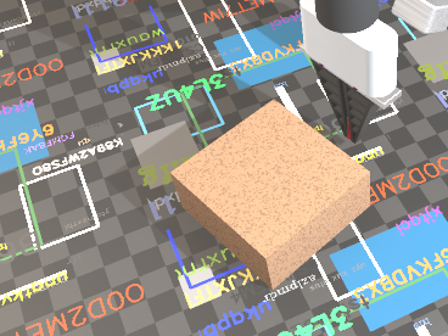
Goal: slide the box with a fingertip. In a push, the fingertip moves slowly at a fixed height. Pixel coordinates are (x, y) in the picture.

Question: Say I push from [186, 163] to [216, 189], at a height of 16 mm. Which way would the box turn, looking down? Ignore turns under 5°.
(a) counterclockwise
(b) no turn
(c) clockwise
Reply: a
